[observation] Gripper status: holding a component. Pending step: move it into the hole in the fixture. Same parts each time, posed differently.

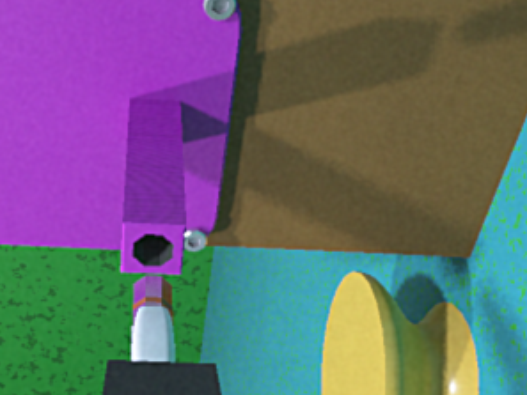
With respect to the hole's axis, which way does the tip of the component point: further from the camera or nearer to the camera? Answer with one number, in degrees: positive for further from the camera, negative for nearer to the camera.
0
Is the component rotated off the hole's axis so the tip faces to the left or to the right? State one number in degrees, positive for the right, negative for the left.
0
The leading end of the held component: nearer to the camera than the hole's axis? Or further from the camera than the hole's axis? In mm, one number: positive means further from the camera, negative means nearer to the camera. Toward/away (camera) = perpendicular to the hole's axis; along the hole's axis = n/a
0.0
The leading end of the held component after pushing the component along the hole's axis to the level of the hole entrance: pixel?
(152, 250)
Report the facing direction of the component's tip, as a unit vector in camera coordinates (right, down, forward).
[0.00, -0.65, 0.76]

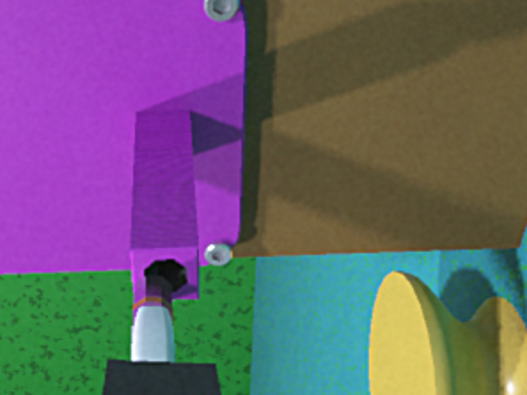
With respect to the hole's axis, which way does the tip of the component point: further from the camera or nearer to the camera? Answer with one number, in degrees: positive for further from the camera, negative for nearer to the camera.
0
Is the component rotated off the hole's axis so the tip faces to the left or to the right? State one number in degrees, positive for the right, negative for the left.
0
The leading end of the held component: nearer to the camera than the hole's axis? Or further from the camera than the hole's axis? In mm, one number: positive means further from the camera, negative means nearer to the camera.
2.8
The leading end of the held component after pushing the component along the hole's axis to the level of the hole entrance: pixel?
(152, 288)
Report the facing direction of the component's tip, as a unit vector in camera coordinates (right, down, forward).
[0.00, -0.65, 0.76]

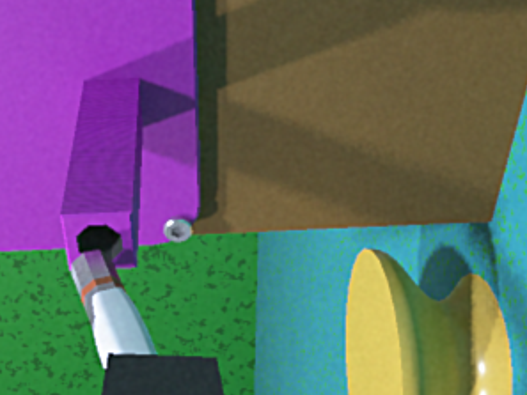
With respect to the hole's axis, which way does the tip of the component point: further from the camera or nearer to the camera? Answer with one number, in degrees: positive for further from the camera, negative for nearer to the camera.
-10
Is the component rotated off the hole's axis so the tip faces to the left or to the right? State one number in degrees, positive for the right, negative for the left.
-22
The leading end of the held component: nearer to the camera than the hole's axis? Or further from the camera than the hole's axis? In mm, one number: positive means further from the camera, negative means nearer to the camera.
2.5
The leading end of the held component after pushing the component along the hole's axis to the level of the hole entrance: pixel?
(91, 254)
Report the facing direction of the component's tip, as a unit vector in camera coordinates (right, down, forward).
[-0.35, -0.76, 0.55]

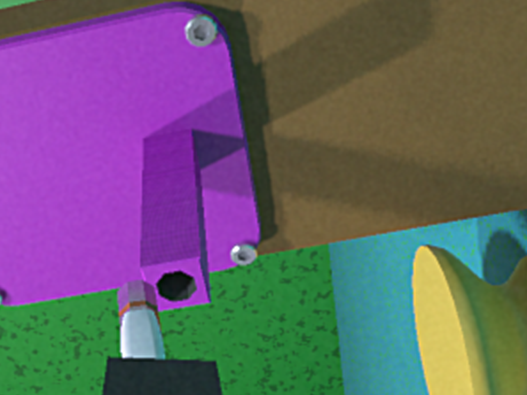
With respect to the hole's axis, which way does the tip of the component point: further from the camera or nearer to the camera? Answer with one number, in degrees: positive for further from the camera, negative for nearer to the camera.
1
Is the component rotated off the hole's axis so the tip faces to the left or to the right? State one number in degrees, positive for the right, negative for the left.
-5
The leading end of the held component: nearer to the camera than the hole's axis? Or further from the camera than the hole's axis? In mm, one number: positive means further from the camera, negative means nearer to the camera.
-7.1
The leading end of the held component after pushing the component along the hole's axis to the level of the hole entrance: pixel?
(137, 256)
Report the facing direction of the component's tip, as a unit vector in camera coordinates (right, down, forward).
[-0.09, -0.63, 0.77]

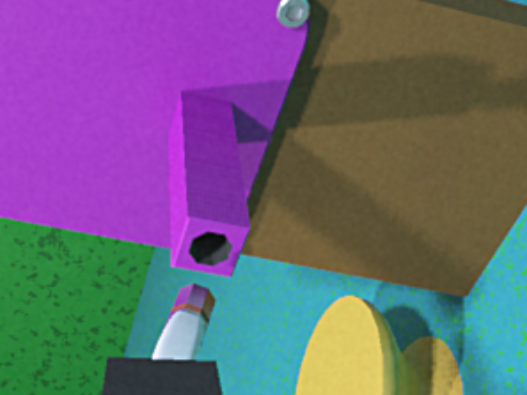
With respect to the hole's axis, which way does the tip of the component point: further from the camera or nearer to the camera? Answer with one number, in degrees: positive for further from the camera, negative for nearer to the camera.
4
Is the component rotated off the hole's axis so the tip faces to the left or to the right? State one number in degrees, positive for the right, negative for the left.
15
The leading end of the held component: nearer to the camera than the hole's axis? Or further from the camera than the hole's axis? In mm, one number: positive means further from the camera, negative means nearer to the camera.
3.4
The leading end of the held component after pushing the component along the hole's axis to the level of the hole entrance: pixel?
(194, 265)
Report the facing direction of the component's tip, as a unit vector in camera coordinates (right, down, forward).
[0.26, -0.60, 0.76]

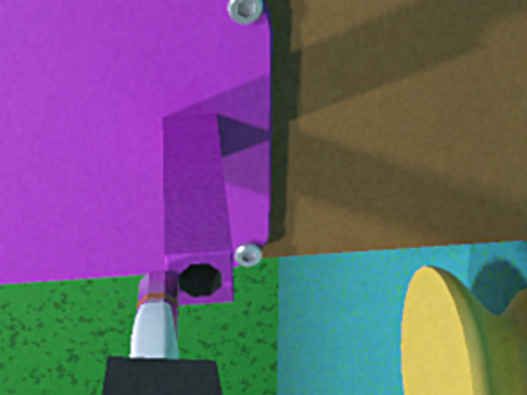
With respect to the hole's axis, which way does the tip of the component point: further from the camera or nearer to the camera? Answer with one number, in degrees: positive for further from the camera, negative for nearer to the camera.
-2
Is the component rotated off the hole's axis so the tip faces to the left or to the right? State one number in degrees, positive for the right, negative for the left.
2
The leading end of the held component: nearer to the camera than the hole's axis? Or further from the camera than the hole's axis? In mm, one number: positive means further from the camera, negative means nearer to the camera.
0.3
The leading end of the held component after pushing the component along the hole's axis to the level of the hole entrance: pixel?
(159, 283)
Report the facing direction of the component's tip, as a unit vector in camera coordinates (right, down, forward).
[0.04, -0.67, 0.74]

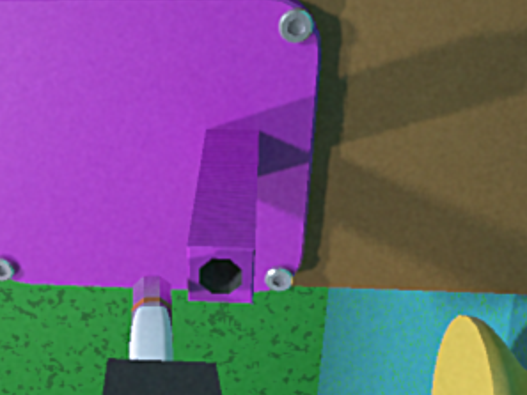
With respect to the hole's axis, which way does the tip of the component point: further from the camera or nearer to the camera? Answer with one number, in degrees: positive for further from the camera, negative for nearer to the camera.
-4
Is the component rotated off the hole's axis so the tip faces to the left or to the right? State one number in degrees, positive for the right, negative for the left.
-7
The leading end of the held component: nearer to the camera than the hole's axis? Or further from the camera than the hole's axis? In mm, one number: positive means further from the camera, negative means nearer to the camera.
3.3
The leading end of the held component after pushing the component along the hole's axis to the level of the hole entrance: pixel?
(154, 282)
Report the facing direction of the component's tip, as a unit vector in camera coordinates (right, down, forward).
[0.00, -0.65, 0.76]

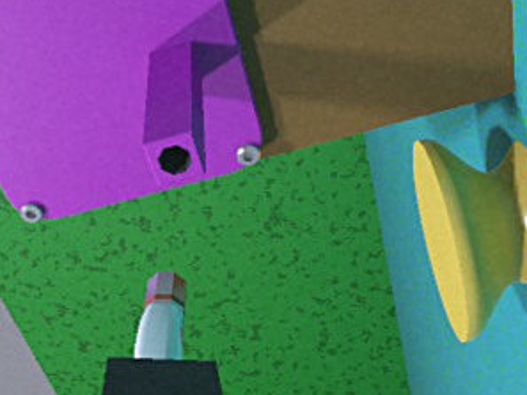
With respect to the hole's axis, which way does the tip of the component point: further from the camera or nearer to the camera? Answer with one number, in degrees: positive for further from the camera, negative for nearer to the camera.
-1
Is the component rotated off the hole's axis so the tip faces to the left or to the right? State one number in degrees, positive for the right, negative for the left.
4
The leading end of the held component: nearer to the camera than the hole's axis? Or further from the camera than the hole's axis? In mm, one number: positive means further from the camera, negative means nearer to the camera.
-5.7
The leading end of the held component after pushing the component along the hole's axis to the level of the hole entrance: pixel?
(170, 137)
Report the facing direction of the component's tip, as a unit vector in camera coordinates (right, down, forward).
[0.09, -0.67, 0.74]
